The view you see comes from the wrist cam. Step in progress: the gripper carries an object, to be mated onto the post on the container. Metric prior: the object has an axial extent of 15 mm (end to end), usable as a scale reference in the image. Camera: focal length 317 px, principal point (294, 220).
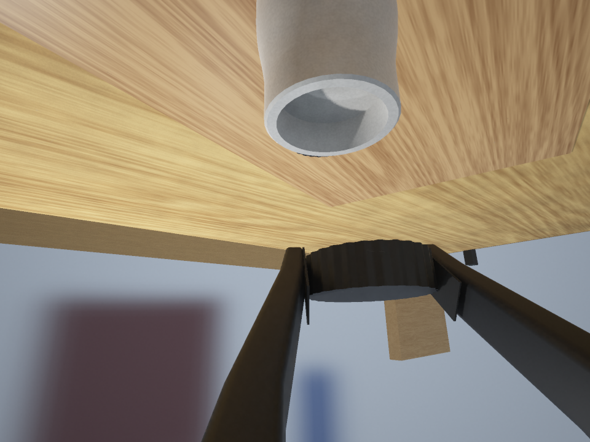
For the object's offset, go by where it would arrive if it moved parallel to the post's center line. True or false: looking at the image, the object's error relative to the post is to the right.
True
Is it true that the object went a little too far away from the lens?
Yes
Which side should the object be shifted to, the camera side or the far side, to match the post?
The camera side, 40.7 mm.
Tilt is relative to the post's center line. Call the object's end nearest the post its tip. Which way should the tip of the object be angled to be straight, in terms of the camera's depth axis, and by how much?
Toward the camera, 3°
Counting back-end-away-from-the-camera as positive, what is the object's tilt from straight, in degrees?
-3 degrees
